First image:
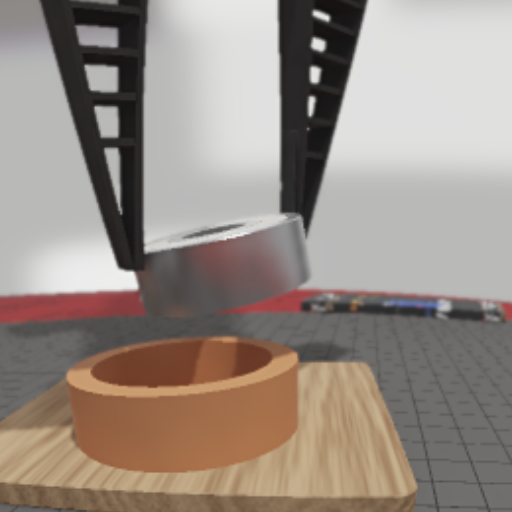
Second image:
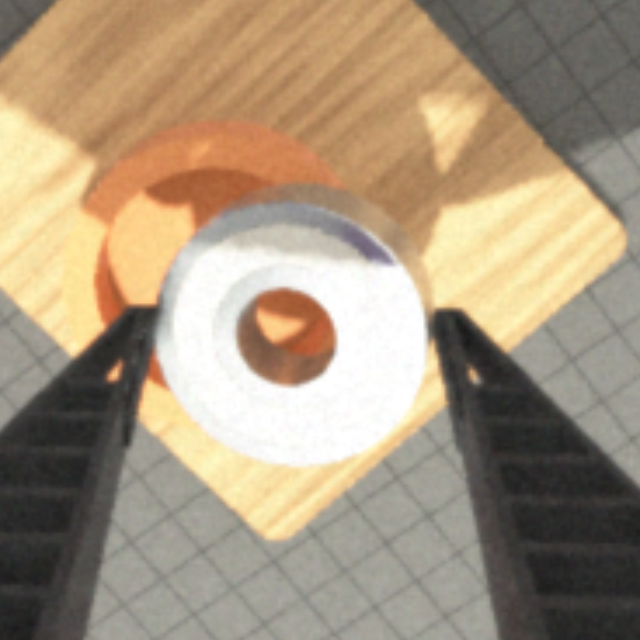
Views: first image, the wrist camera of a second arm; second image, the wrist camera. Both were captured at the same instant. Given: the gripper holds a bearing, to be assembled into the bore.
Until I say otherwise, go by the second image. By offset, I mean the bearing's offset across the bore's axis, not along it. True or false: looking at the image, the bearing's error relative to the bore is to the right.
True

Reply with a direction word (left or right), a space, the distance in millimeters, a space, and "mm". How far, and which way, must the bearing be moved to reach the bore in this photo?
left 16 mm

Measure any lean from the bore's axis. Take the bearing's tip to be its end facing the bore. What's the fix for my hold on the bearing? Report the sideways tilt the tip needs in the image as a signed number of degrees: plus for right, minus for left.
-11°

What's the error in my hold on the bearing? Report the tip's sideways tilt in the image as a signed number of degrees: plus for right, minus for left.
11°

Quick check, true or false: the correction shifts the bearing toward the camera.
False

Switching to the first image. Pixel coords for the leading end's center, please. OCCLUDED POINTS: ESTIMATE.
(227, 288)

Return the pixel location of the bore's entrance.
(181, 360)

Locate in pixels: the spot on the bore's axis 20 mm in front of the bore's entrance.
(174, 280)

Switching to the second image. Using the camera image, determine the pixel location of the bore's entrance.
(216, 287)

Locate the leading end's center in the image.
(304, 309)

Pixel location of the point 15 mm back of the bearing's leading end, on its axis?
(287, 336)

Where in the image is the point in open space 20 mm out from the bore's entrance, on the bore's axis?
(208, 321)

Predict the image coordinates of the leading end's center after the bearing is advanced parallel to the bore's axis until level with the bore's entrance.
(304, 282)

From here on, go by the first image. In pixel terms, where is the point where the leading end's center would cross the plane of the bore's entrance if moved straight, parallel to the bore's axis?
(230, 348)

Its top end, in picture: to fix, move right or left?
right

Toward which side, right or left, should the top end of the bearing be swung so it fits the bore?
right
